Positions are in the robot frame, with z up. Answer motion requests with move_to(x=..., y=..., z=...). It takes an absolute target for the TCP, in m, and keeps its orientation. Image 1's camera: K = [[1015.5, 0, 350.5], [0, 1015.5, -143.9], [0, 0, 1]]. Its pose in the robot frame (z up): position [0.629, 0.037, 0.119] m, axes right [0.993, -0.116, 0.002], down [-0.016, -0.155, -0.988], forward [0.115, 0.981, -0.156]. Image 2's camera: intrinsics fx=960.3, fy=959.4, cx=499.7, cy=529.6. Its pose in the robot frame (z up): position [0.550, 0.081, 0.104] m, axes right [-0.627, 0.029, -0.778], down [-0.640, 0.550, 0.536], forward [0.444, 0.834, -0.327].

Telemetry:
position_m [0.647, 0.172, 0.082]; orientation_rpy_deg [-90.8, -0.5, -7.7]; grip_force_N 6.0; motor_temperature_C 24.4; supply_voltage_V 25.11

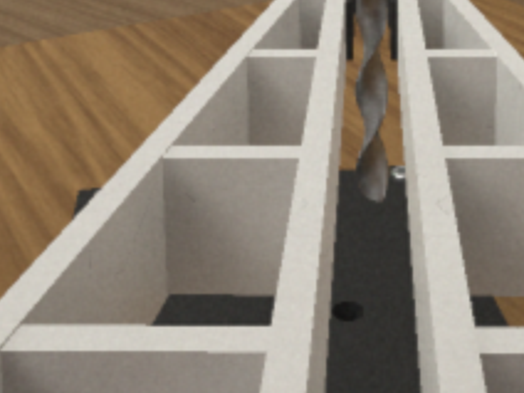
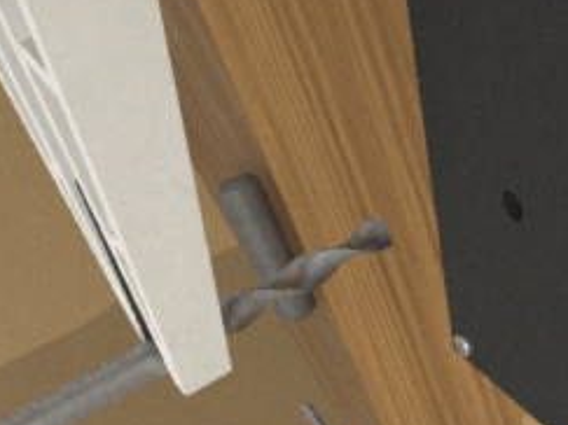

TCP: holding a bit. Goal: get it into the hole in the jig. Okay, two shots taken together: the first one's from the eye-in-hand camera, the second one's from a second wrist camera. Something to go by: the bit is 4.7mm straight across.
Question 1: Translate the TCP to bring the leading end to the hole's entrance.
move_to(x=0.644, y=0.177, z=0.061)
